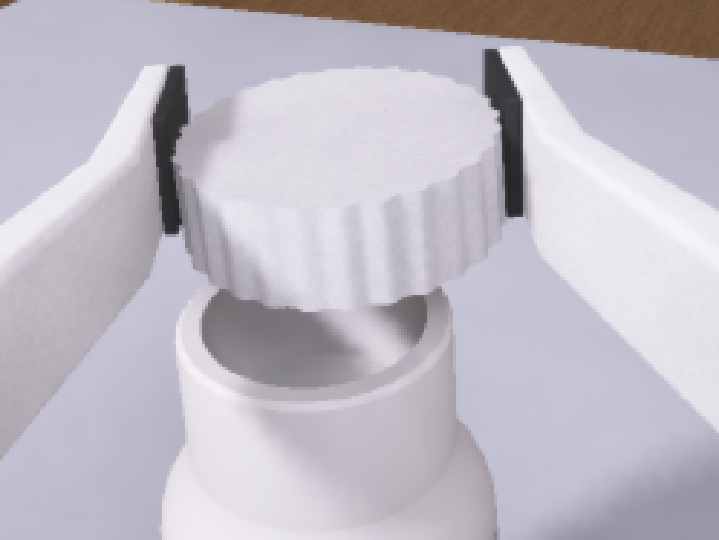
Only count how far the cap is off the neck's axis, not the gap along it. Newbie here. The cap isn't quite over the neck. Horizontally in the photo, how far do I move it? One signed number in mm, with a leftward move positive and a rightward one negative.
+5.2 mm
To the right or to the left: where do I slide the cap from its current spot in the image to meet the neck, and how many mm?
To the left, 5.2 mm
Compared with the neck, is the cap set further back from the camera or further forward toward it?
Further back
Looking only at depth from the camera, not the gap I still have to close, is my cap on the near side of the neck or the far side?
It's on the far side.
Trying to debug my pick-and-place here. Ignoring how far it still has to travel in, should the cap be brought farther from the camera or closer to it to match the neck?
Closer
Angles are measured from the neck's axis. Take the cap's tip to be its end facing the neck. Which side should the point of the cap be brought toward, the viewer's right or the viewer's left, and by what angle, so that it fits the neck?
The viewer's left, 2.1°
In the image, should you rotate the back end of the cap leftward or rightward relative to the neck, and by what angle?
Rightward, 2.1°
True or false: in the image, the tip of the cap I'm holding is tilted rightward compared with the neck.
True
